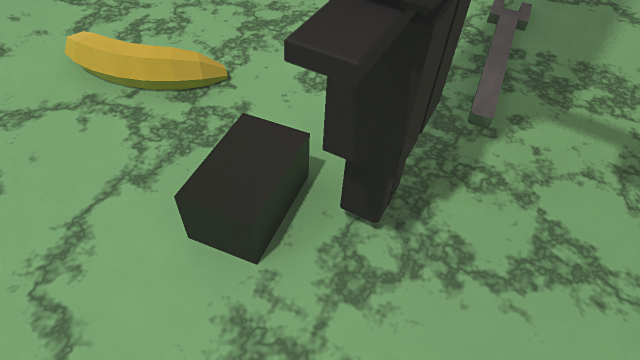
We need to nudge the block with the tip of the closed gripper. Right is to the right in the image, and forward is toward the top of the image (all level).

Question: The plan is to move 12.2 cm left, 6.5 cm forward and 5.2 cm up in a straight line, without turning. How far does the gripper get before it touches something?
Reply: About 2.5 cm
